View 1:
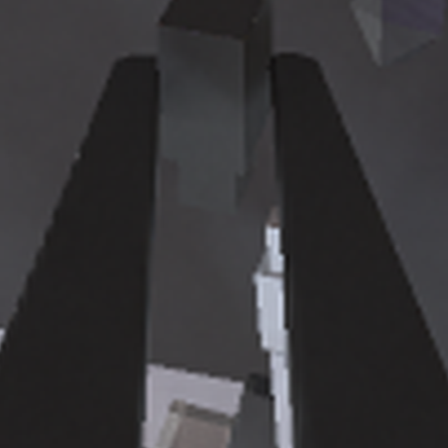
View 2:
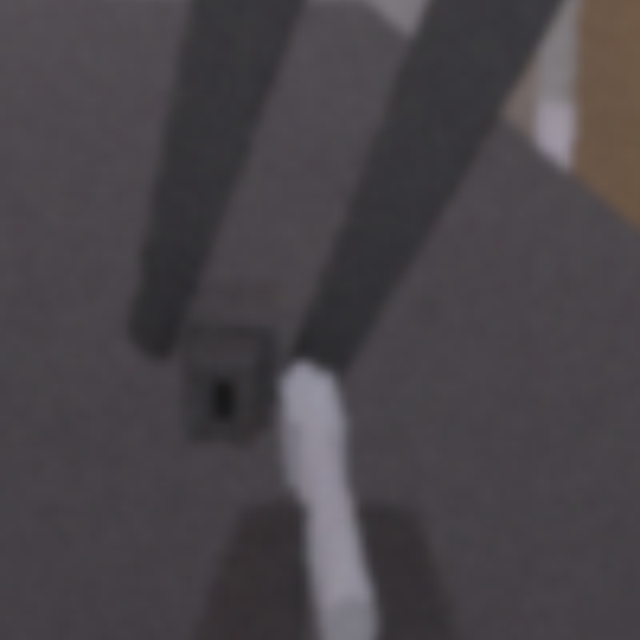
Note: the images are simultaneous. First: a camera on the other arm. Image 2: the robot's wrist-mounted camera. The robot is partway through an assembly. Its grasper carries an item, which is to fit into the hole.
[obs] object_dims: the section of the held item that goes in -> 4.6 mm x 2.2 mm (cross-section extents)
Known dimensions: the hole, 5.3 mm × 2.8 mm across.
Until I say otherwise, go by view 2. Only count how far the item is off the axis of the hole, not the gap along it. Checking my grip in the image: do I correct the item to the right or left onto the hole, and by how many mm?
Left, 8.8 mm
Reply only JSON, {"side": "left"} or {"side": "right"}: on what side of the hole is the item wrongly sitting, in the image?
{"side": "right"}
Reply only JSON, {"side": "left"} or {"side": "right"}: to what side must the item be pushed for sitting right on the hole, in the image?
{"side": "left"}
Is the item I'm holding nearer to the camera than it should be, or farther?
It's nearer than it should be.
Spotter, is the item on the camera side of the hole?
Yes
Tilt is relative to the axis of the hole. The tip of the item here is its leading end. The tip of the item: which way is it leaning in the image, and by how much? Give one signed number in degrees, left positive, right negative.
4°
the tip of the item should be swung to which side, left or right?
right
